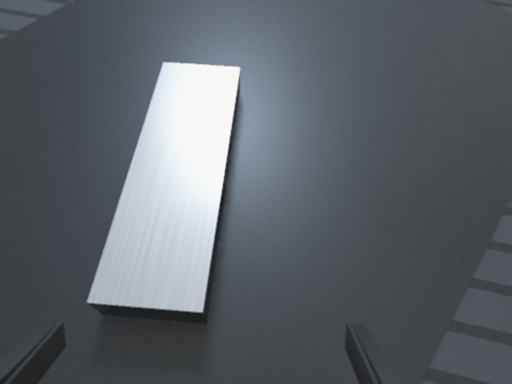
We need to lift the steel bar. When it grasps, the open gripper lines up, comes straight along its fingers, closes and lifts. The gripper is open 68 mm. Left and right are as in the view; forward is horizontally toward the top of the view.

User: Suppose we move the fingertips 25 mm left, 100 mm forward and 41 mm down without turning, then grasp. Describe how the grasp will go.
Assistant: The fingers miss it, and close on air.
